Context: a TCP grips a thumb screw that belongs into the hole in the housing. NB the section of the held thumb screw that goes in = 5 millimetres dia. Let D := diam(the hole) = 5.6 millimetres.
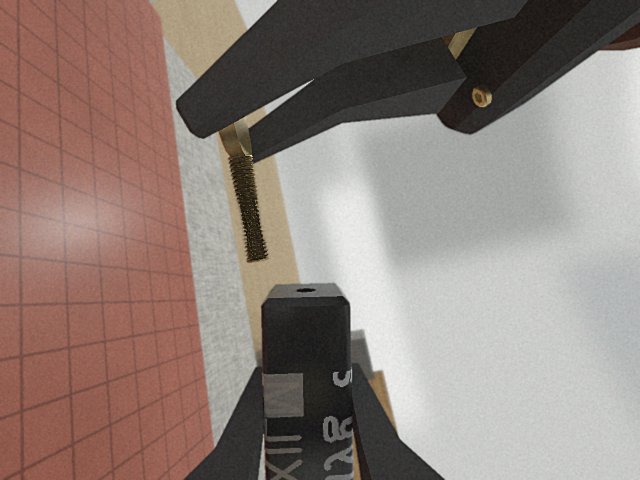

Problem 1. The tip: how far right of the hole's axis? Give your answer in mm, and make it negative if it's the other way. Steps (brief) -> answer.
Tip at (258, 260), hole at (305, 290)
Gap along the axis ≈ 10.5 mm
Pushed straight in, it lands at (259, 311)
Its miss has a component of 45.4 px left
Scale that way ≈ 4.19 px/mm
Offset = 45.4 / 4.19 = 10.8 mm
Answer: -10.8
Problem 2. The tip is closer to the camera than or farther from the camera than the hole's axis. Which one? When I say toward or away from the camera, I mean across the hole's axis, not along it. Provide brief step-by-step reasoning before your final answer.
Tip at (258, 260), hole at (305, 290)
Gap along the axis ≈ 10.5 mm
Pushed straight in, it lands at (259, 311)
Its miss has a component of 19.4 px closer to the camera
Scale that way ≈ 0.92 px/mm
Offset = 19.4 / 0.92 = 21.1 mm
Answer: closer
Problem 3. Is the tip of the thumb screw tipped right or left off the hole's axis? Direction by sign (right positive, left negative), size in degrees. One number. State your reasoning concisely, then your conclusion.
Tip at (258, 260)
20 mm back along its center line: (240, 161)
If it were straight, that would be at (255, 161)
The difference has a component of 14.7 px left
At about 5.12 px/mm, that's 14.7 / 5.12 = 2.9 mm
Its rear end leans asin(2.9 / 20) = 8° that way, so its tip points right
Answer: 8
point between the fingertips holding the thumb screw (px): (214, 143)
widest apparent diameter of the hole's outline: 20 px
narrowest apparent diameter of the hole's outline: 4 px
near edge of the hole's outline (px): (306, 292)
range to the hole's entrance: 8.6 cm
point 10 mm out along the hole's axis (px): (304, 254)
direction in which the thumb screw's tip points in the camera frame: [0.16, 0.98, 0.09]
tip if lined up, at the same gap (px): (304, 252)
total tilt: 9°
